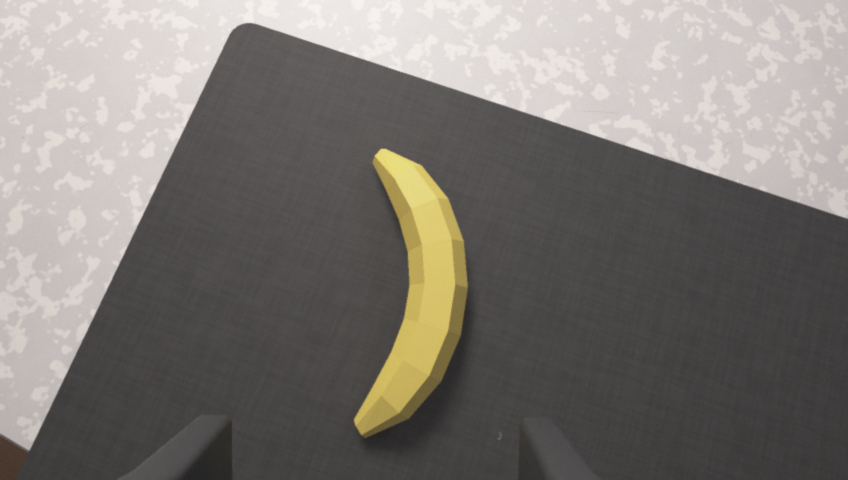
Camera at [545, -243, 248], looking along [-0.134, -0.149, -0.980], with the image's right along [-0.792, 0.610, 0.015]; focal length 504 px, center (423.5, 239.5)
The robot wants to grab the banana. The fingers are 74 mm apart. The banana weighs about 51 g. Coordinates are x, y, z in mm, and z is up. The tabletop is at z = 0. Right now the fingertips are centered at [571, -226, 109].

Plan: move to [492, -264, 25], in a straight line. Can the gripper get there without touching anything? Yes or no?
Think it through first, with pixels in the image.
Path of the gripper's tip: [375, 460] to [481, 232]
Height above the table: 109 mm to 25 mm
Nothing is in the way.
Answer: Yes
